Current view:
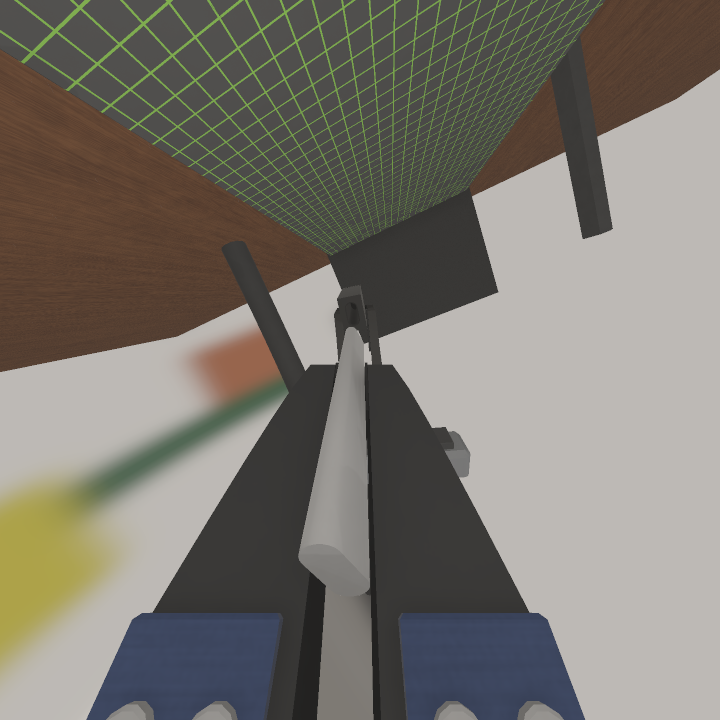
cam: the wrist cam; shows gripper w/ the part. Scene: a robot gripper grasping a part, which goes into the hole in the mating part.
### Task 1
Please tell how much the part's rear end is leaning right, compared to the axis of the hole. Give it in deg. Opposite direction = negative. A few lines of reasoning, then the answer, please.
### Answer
Tip at (354, 338)
50 mm back along its center line: (349, 408)
If it were straight, that would be at (350, 407)
The difference has a component of 1.3 px left
At about 4.46 px/mm, that's 1.3 / 4.46 = 0.3 mm
Its rear end leans asin(0.3 / 50) = 0° that way
Answer: 0
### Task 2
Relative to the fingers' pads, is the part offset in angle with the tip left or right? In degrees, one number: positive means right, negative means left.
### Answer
0
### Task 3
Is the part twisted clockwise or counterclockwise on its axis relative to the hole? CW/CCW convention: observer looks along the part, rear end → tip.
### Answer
counterclockwise
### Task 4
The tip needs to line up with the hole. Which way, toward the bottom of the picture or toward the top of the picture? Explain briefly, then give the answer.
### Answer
Tip at (354, 338), hole at (352, 314)
Gap along the axis ≈ 27.8 mm
Pushed straight in, it lands at (355, 321)
Its miss has a component of 7.4 px toward the bottom of the picture
Scale that way ≈ 1.91 px/mm
Offset = 7.4 / 1.91 = 3.9 mm
Answer: up
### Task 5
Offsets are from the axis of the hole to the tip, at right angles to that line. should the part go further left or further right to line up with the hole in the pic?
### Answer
further left
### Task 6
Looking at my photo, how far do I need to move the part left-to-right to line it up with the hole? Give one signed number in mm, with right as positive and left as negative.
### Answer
-1.7 mm
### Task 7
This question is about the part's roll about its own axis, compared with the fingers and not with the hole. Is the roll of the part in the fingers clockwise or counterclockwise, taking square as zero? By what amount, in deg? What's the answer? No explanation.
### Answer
counterclockwise, 29°
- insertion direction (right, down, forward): [0.00, -0.39, 0.92]
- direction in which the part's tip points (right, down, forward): [0.01, -0.40, 0.92]
